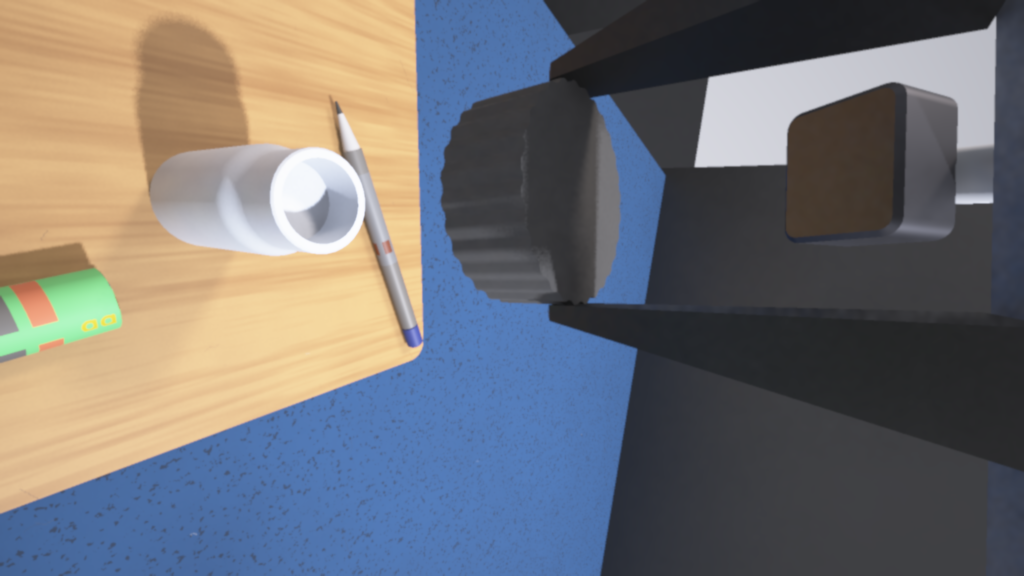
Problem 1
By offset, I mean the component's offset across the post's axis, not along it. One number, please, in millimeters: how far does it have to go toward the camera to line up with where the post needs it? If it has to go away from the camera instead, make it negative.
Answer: -15.5 mm
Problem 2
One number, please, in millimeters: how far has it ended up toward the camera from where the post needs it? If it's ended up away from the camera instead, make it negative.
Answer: +15.5 mm
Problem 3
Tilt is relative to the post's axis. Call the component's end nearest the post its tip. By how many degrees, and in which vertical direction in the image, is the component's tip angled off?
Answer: 6° down
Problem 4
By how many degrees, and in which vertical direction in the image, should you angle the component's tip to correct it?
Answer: 6° up
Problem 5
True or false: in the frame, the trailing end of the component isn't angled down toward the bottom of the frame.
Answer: True
